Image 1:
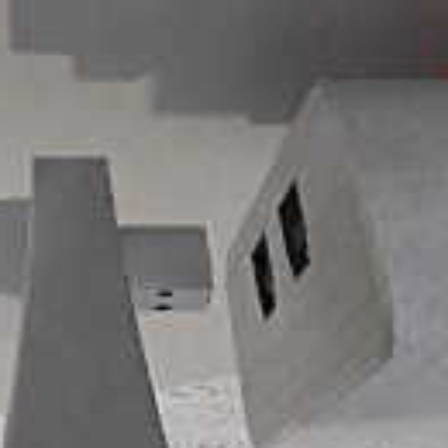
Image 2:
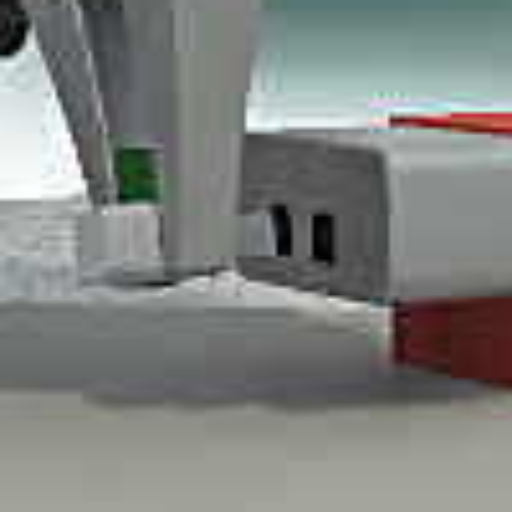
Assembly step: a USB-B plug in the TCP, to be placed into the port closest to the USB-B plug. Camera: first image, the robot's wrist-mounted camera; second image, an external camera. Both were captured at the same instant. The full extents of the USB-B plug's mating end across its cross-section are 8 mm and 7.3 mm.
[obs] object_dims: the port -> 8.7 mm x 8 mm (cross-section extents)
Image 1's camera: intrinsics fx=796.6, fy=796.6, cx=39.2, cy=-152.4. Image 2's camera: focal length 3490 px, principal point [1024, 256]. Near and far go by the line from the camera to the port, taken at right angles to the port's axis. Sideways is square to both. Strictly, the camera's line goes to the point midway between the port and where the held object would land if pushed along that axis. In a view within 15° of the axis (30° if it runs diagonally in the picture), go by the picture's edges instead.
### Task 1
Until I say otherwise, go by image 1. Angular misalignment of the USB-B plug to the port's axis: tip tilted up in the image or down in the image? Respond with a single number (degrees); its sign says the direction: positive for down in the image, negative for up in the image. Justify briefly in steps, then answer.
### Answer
Tip at [206, 270]
20 mm back along its center line: [46, 270]
If it were straight, that would be at [46, 270]
The difference has a component of 0.0 px down in the image
At about 9.01 px/mm, that's 0.0 / 9.01 = 0.0 mm
Its tail end leans asin(0.0 / 20) = 0° that way
=> 0
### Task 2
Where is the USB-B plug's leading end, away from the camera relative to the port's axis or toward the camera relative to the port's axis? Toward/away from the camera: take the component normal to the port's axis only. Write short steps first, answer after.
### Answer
Image 1: tip at [206, 270], port at [263, 277]
Image 2: tip at [266, 236], port at [323, 238]
Let g be the gap along the axis, d the offset away from image 1's camera, and s the offset downward in image 1
s ≈ -0.8 mm
In image 1 it looks 6.9 mm out along the axis: 0.97 g + 0.24 d = 6.9
In image 2 it looks 9.2 mm out along the axis: 0.91 g - 0.39 d - 0.15 s = 9.2
Solving: g = 8.2 mm, d = -4.2 mm
=> toward
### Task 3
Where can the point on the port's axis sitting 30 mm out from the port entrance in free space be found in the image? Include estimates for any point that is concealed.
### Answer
[32, 277]
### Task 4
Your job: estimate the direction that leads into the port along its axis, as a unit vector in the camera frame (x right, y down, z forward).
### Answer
[1.00, 0.00, 0.00]
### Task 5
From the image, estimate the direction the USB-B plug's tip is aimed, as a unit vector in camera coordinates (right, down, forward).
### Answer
[1.00, 0.00, 0.00]
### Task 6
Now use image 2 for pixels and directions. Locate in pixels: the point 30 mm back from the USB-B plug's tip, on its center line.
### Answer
[92, 245]
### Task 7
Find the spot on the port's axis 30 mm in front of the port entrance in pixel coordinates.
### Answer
[151, 247]
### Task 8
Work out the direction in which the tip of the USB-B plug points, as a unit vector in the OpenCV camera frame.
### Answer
[0.81, -0.05, 0.59]
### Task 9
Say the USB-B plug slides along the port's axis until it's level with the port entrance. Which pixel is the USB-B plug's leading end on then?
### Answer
[312, 234]
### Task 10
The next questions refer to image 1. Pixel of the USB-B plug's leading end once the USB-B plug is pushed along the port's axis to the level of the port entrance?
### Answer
[271, 270]
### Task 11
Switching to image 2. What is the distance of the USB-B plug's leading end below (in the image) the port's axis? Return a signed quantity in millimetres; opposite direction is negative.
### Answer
-0.8
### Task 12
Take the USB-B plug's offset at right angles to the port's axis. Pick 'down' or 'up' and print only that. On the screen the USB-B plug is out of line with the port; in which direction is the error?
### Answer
up
